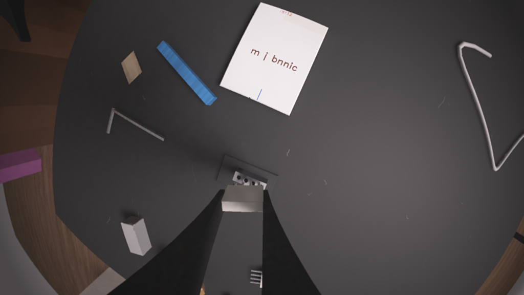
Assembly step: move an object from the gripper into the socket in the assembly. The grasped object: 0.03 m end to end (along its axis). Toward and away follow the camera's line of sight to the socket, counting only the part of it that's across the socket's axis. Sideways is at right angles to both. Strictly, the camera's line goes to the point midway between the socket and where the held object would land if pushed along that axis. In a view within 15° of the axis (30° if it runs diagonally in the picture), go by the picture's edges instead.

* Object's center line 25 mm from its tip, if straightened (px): (238, 198)
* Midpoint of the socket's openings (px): (249, 182)
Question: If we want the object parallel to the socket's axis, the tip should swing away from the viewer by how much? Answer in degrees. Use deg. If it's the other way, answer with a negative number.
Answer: 2
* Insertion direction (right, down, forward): [0.10, -0.15, 0.98]
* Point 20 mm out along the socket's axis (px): (243, 193)
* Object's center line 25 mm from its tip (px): (243, 202)
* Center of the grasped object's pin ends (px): (246, 183)
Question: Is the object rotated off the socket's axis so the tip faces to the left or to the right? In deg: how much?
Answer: Left, 7°
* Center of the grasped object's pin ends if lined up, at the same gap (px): (248, 183)
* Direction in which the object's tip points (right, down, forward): [0.00, -0.23, 0.97]
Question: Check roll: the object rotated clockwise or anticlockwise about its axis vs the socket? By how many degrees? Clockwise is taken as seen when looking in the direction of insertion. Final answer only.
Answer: Anticlockwise, 21°
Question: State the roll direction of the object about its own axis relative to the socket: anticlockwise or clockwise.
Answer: Anticlockwise
